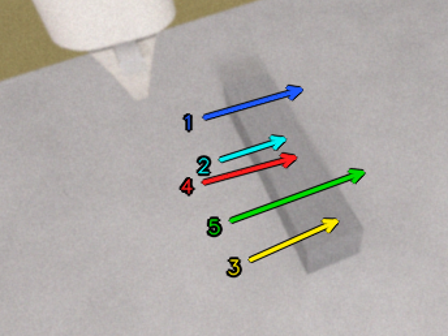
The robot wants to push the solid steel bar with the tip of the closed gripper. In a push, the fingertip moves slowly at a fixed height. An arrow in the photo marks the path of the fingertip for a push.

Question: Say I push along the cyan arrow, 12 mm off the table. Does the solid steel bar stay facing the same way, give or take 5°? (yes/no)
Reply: no

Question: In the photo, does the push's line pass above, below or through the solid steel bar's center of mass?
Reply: Above it

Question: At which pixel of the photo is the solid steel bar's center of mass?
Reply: (285, 161)

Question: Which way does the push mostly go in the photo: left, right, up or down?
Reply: right

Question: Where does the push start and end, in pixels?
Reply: From (221, 159) to (283, 139)
